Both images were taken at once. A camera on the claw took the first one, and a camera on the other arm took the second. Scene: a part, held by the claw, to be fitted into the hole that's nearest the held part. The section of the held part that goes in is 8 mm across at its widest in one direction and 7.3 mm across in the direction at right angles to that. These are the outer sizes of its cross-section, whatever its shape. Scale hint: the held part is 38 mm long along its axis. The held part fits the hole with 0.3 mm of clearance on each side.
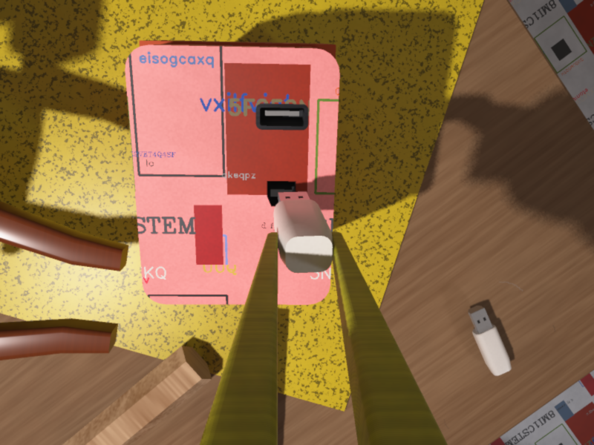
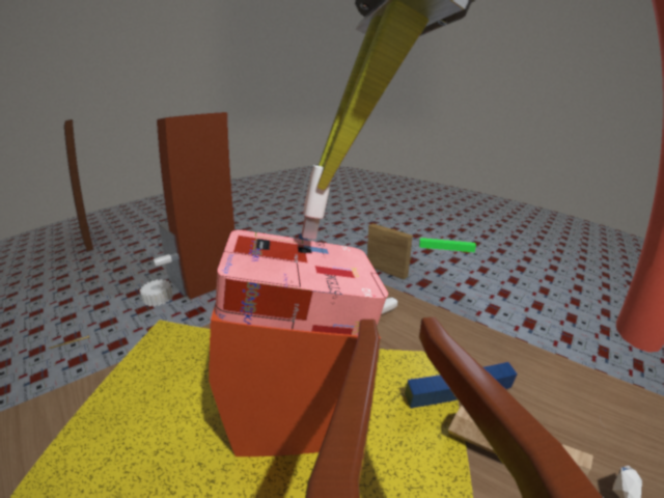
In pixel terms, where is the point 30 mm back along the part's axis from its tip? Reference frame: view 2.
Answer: [319, 182]

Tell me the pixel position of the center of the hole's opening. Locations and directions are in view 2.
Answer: [304, 250]

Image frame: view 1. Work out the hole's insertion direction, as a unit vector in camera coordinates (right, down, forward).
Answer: [-0.03, -0.33, 0.94]

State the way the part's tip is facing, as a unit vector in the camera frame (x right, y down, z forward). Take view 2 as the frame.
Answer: [-0.21, 0.93, 0.29]

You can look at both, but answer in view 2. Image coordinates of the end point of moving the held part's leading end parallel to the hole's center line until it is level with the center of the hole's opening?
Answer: [306, 248]

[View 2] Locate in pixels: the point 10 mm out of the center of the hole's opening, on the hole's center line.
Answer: [308, 233]

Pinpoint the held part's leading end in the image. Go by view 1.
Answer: [292, 204]

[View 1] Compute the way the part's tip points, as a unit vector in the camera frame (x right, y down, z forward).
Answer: [-0.10, -0.32, 0.94]

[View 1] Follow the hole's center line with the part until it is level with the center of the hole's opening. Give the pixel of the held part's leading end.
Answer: [291, 197]

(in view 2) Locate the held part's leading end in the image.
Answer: [308, 236]

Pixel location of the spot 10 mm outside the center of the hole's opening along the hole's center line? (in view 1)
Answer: [281, 203]

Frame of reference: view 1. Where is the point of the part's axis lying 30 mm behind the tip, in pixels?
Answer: [304, 241]

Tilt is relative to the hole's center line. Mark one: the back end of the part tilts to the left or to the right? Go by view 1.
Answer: right

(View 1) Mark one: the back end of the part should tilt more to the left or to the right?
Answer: left

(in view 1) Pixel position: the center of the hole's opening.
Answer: [281, 193]

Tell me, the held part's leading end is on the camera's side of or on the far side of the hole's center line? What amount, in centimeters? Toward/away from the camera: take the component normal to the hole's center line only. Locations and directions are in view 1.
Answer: Far side, 0.12 cm
